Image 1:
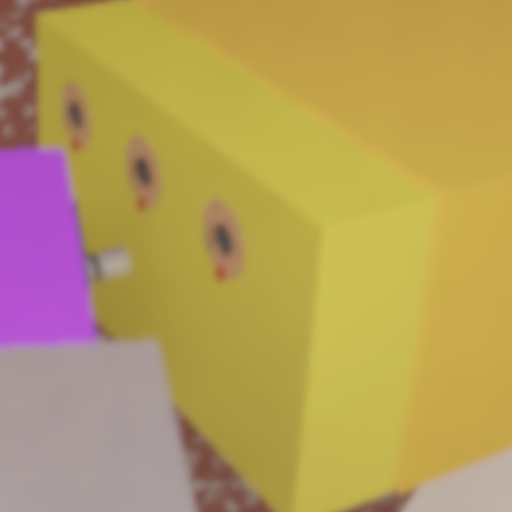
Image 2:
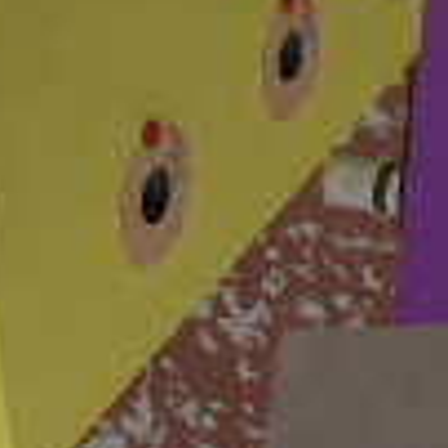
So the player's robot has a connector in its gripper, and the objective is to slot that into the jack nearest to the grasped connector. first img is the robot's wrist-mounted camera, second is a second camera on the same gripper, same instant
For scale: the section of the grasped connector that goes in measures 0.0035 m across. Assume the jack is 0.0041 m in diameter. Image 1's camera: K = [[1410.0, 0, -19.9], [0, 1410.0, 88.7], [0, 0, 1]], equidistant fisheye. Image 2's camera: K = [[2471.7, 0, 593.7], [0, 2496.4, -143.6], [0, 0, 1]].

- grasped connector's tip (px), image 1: (126, 259)
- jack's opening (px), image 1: (223, 239)
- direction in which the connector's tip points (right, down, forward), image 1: [0.92, -0.18, 0.35]
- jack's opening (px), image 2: (156, 195)
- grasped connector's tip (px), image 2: (328, 177)
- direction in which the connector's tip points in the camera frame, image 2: [-0.93, -0.12, 0.34]
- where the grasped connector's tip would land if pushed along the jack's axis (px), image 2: (177, 151)
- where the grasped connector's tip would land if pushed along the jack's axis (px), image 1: (209, 238)
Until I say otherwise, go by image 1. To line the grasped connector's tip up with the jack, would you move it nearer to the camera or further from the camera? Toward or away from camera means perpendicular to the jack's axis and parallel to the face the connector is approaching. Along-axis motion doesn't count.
nearer
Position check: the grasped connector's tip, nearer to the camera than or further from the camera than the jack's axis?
further
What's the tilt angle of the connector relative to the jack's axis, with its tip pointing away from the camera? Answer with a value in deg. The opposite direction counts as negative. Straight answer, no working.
1
